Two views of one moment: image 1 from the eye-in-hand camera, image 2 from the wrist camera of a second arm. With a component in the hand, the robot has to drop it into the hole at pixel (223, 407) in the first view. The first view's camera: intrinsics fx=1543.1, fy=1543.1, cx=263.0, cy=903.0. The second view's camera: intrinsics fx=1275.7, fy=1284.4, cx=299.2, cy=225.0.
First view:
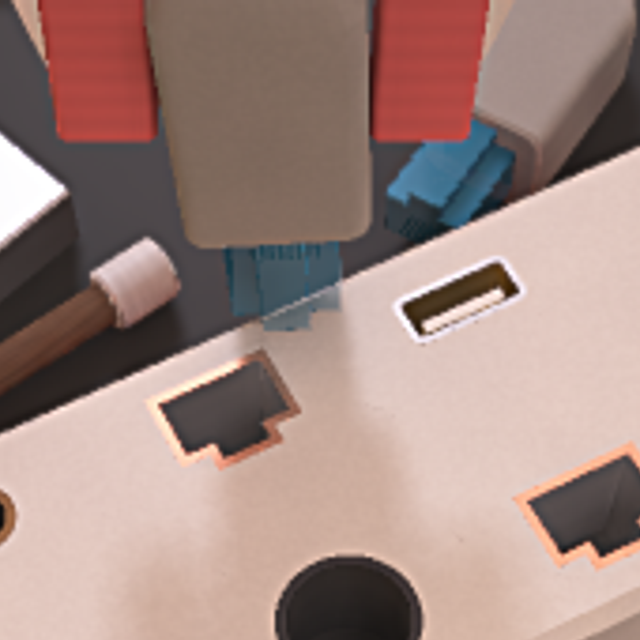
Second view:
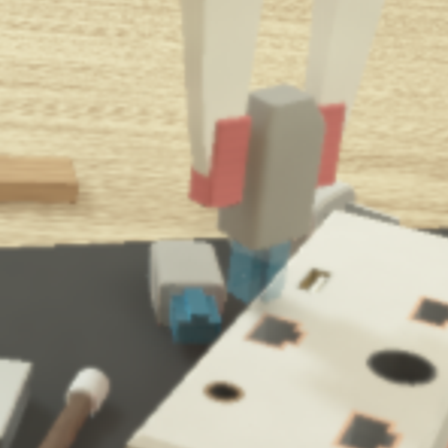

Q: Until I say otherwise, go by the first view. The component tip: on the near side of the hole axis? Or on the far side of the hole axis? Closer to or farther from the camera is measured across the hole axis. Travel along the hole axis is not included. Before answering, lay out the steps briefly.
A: The first view: tip at (286, 288), hole at (223, 407)
The second view: tip at (255, 290), hole at (273, 331)
Let g be the gap along the axis, d the offset away from the first view's camera, and s the offset to the right in the first view
s ≈ 7.7 mm
In the first view it looks 11.5 mm out along the axis: 0.58 g + 0.81 d - 0.03 s = 11.5
In the second view it looks 8.3 mm out along the axis: 0.88 g + 0.3 d + 0.36 s = 8.3
Solving: g = 1.8 mm, d = 13.2 mm
So: Far side
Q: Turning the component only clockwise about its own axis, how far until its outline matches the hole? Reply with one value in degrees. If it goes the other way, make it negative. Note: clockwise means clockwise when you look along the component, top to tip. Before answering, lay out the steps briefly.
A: Across its tip, its midline runs from (233, 291) to (340, 285)
Matched to the hole, that would run from (239, 311) to (334, 265)
So it's rolled about 27° clockwise
So: -27
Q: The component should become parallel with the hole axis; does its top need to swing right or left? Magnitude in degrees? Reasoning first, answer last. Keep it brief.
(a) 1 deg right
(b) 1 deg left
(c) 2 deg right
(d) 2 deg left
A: Tip at (286, 288)
30 mm back along its center line: (265, 71)
If it were straight, that would be at (278, 60)
The difference has a component of 13.9 px left
At about 11.16 px/mm, that's 13.9 / 11.16 = 1.2 mm
Its top leans asin(1.2 / 30) = 2° that way, so its tip points right
So: c
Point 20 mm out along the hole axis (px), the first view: (209, 278)
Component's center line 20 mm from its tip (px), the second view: (266, 210)
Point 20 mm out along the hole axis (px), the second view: (285, 246)
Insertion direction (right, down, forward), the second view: [-0.13, 0.91, 0.39]
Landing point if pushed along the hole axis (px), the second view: (254, 298)
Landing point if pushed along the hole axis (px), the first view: (287, 300)
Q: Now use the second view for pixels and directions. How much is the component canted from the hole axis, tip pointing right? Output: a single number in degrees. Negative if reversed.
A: 0
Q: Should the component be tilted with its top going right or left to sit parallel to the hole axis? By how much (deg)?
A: 0 deg
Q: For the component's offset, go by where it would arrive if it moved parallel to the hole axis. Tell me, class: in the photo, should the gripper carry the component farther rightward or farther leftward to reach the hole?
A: It should carry it farther rightward.
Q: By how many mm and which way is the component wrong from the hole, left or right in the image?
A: 5.1 mm left
